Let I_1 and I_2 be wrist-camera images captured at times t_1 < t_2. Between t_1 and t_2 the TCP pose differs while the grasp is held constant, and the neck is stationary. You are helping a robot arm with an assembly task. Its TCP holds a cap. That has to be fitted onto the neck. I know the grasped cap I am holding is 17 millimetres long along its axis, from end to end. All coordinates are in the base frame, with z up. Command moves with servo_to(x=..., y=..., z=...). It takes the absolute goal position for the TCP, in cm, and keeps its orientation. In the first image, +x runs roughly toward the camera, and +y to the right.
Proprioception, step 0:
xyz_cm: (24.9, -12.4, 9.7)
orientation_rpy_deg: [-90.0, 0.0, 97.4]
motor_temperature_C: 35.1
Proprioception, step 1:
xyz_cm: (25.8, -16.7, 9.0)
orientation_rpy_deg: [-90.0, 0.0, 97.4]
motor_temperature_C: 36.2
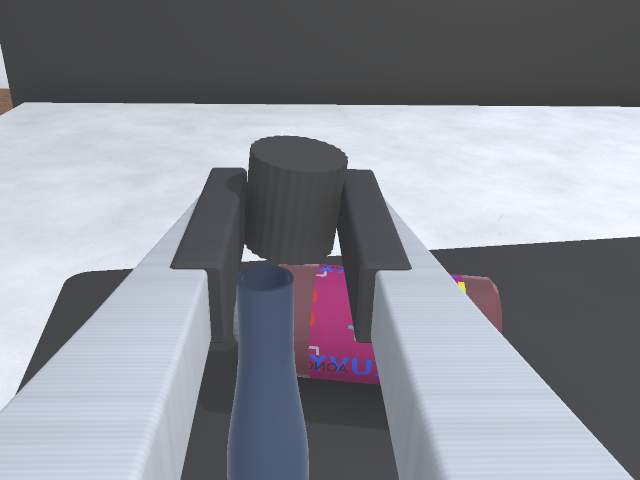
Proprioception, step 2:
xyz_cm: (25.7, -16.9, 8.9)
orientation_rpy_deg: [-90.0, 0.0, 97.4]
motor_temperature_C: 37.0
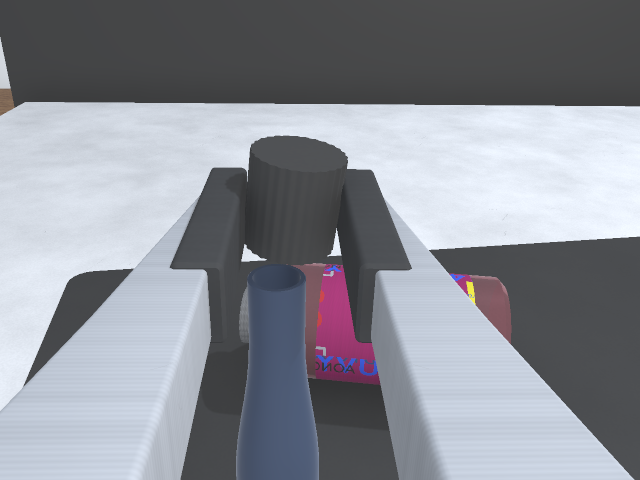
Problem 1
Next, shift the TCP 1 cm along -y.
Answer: servo_to(x=25.7, y=-17.9, z=8.9)
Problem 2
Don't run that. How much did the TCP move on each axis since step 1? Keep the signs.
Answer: (-0.1, -0.2, -0.1)
